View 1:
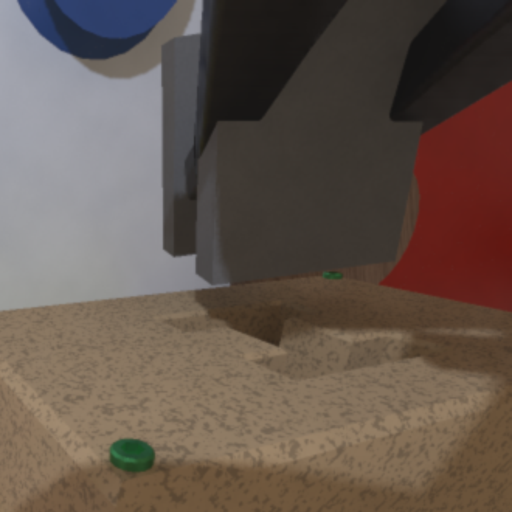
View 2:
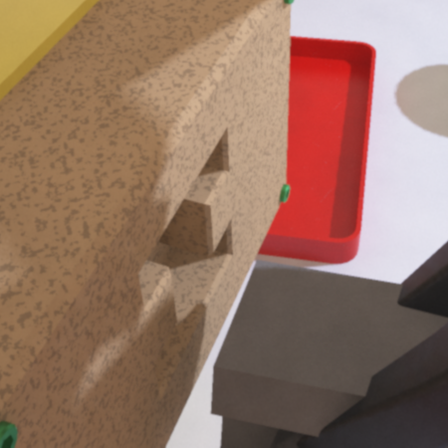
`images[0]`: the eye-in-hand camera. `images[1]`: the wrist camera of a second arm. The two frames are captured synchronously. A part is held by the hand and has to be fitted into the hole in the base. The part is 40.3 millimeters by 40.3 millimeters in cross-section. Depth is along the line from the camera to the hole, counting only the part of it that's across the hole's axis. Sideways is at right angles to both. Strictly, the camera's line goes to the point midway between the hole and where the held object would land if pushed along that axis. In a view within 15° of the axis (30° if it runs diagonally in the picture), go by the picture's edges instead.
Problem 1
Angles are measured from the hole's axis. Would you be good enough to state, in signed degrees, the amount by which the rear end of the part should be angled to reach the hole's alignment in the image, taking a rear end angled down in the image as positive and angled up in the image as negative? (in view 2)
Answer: +7°
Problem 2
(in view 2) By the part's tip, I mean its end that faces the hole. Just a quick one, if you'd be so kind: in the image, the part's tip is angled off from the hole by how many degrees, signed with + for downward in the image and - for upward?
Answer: +7°
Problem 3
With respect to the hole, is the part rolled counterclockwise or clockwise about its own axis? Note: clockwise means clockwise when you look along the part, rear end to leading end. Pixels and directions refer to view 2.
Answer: clockwise
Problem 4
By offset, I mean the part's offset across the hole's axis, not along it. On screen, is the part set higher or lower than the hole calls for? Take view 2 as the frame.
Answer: lower
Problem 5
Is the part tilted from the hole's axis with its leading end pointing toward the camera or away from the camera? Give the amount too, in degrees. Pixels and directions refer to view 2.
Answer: toward, 4°
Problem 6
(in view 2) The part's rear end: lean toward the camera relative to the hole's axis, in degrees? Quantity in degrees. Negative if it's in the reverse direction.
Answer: -4
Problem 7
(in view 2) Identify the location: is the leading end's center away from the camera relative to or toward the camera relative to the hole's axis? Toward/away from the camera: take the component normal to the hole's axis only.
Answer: away
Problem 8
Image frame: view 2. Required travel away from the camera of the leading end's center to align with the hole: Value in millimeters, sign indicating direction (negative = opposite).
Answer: -12.4
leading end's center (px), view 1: (261, 254)
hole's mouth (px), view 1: (287, 331)
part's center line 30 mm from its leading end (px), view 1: (271, 127)
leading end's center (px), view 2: (232, 384)
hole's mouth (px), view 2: (194, 262)
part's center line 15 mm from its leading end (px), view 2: (300, 398)
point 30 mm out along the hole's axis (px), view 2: (329, 302)
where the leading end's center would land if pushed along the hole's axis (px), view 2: (178, 366)
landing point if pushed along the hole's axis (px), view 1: (252, 302)
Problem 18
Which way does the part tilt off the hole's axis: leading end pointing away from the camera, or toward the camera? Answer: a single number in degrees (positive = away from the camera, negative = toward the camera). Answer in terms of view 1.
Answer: 6
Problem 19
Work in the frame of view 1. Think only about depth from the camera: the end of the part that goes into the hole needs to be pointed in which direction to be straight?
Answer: Toward the camera
